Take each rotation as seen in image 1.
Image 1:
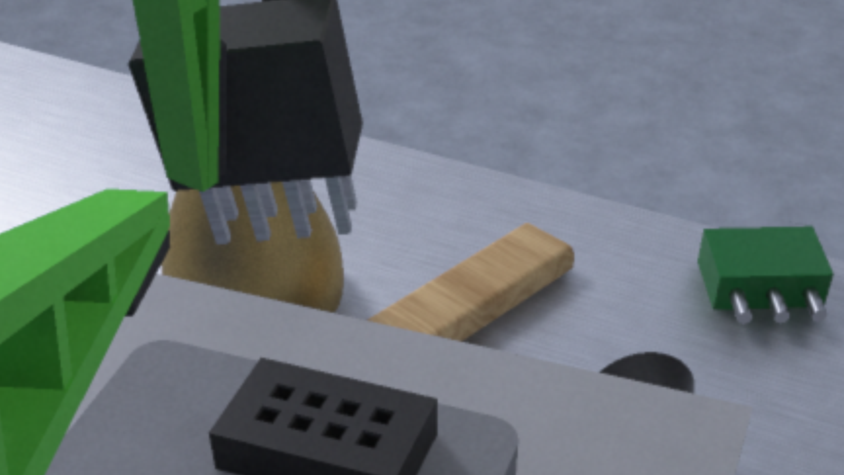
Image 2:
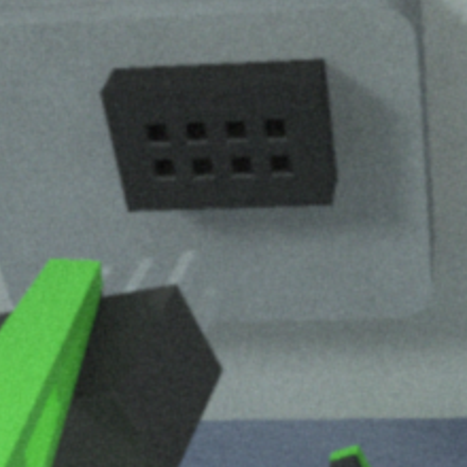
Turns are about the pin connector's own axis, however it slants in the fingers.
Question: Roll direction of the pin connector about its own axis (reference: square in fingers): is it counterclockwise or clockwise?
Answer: Counterclockwise

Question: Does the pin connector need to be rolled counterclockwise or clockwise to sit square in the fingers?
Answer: Clockwise
